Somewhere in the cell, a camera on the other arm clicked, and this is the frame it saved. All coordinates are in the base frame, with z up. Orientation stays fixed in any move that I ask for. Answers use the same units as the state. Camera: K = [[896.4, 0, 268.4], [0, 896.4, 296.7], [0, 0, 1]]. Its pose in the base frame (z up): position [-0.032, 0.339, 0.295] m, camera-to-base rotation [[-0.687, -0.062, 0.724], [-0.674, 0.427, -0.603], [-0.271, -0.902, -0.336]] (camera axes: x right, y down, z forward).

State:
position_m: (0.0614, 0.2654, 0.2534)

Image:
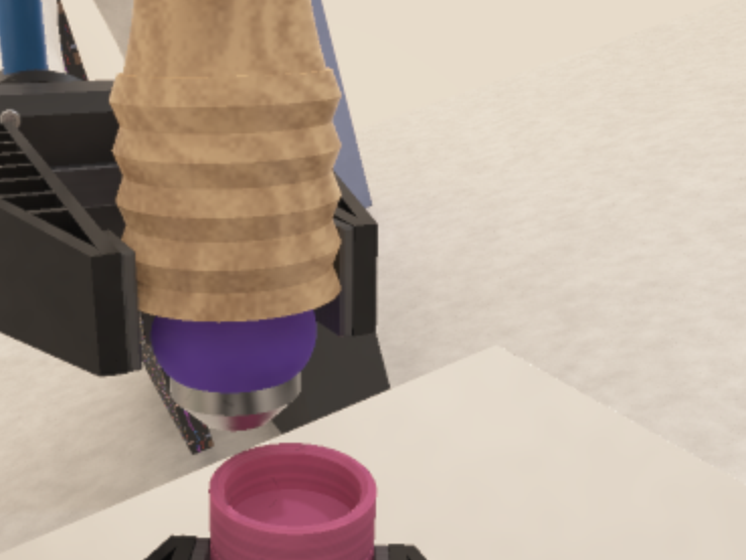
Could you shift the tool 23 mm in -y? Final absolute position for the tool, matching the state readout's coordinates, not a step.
(0.0614, 0.2424, 0.2534)

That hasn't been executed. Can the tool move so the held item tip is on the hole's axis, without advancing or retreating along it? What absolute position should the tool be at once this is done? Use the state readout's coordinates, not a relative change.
(0.0493, 0.2662, 0.2512)
